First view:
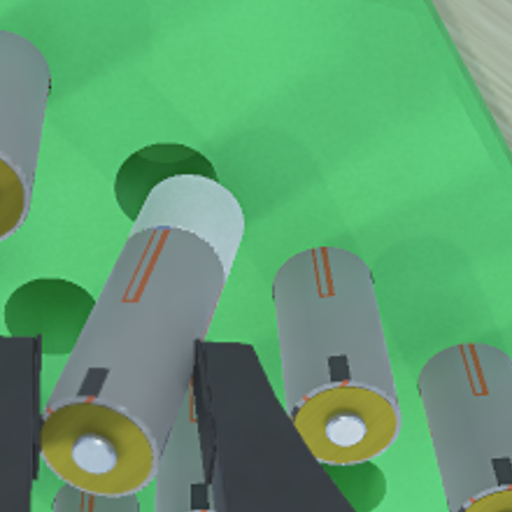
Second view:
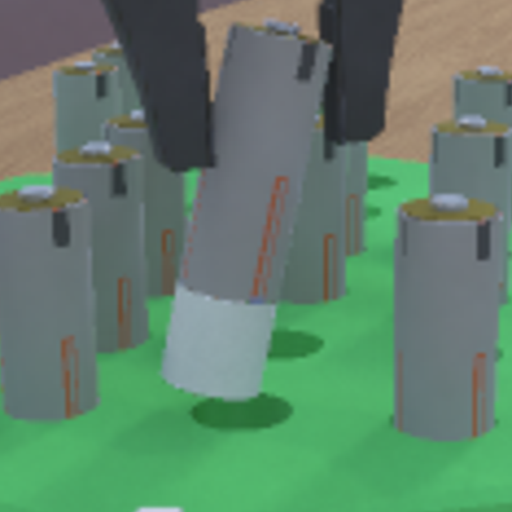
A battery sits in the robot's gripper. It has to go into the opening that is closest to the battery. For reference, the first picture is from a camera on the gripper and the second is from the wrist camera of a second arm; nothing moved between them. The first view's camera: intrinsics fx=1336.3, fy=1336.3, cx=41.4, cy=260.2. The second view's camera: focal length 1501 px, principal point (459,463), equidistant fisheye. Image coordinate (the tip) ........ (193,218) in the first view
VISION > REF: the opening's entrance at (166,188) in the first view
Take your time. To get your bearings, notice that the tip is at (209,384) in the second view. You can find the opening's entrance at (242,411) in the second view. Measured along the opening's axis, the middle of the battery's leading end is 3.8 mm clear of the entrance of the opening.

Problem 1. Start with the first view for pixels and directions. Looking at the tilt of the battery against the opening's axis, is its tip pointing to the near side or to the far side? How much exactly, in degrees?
Far side, 1°
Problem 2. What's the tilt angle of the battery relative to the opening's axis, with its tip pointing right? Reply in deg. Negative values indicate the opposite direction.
13
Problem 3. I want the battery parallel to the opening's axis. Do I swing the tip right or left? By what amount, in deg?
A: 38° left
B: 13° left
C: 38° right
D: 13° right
B
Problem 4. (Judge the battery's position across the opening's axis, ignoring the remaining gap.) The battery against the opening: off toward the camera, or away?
away
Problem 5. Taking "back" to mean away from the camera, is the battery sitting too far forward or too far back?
too far back
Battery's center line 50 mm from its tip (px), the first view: (95,449)
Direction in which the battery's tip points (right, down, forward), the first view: [0.31, -0.54, 0.79]
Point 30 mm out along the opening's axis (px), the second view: (237,203)
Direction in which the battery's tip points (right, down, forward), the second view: [-0.23, 0.93, 0.28]
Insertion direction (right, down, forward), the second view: [-0.03, 0.92, 0.40]
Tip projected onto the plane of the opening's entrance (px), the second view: (210,410)
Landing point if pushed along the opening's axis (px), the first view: (193,203)
